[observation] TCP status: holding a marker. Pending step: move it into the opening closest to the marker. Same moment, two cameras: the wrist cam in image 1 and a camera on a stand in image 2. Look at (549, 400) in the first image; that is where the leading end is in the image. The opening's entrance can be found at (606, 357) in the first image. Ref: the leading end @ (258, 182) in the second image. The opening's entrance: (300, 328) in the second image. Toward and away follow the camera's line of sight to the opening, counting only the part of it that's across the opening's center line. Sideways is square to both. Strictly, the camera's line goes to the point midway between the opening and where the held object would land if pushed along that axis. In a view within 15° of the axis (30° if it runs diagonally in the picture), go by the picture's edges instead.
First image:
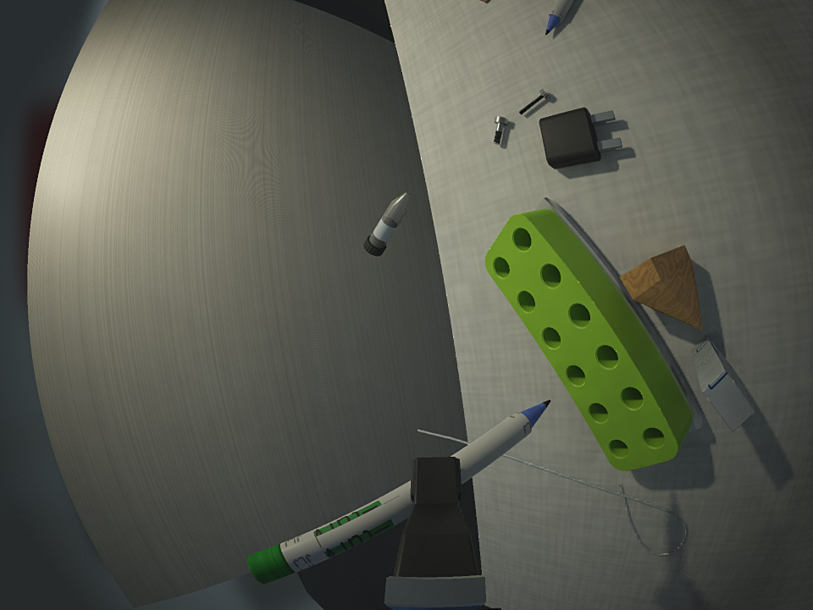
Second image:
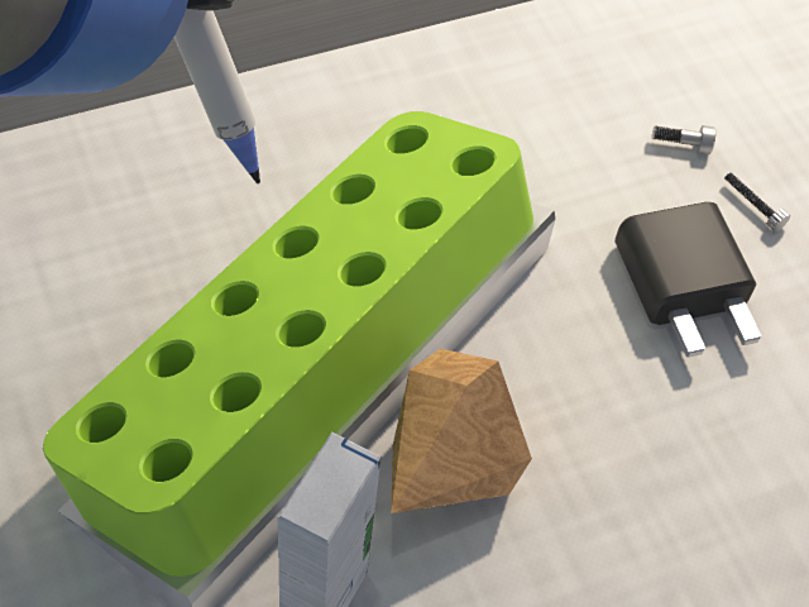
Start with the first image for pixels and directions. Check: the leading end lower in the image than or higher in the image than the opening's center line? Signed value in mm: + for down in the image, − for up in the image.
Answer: -3

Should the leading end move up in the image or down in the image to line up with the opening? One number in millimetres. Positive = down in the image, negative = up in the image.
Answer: +3

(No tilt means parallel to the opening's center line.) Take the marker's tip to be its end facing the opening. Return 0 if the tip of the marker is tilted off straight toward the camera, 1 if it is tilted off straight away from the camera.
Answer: 0

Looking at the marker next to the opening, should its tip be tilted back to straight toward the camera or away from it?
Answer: Its tip should be tilted back away from the camera.
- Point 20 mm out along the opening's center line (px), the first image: (591, 372)
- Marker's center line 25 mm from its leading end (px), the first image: (515, 428)
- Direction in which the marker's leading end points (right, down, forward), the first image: [0.84, -0.33, 0.42]
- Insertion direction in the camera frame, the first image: [0.85, -0.31, 0.44]
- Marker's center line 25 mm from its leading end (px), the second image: (230, 114)
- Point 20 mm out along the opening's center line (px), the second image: (283, 283)
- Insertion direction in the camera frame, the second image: [0.21, 0.71, 0.67]
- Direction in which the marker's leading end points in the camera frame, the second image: [0.24, 0.70, 0.67]
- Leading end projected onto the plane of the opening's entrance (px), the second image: (310, 323)
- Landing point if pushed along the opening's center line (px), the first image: (605, 352)

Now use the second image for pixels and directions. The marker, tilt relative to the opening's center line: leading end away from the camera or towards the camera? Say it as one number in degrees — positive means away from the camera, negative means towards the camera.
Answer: -1
